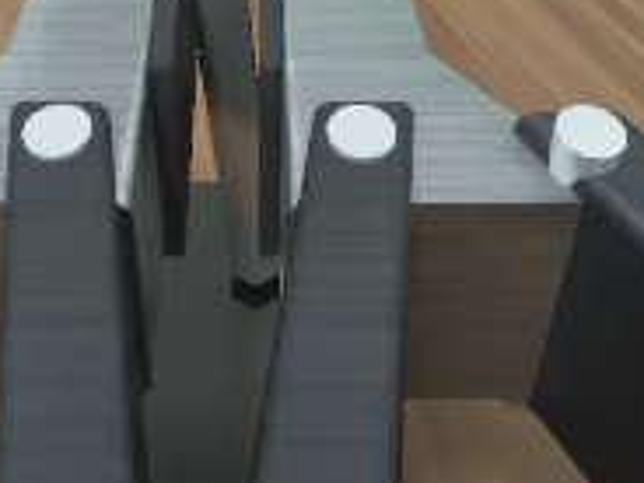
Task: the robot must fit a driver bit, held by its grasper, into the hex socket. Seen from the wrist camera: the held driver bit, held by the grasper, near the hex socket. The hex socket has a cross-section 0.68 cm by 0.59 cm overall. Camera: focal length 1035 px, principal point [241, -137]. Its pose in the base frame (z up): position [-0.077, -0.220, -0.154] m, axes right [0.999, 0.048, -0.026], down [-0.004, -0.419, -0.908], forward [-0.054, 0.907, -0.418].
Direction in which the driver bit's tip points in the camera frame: [0.10, 0.84, 0.53]

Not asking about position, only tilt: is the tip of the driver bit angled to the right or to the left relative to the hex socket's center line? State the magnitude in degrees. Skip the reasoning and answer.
Right, 4°

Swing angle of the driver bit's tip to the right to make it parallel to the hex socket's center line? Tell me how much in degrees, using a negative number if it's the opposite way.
-4

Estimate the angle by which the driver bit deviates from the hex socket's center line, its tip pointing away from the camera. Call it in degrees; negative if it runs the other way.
+7

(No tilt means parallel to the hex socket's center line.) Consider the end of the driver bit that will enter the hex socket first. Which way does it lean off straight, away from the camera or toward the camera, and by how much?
Away from the camera, 7°

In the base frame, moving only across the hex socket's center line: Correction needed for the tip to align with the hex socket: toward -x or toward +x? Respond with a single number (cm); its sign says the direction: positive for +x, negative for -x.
-0.01
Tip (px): [256, 264]
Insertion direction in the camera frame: [0.03, 0.91, 0.42]

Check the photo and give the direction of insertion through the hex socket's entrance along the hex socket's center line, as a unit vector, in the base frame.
[0.00, 0.00, -1.00]
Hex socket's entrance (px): [256, 286]
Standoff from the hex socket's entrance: 0.36 cm
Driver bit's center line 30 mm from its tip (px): [229, 71]
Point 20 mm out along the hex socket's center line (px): [252, 149]
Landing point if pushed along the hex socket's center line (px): [257, 287]
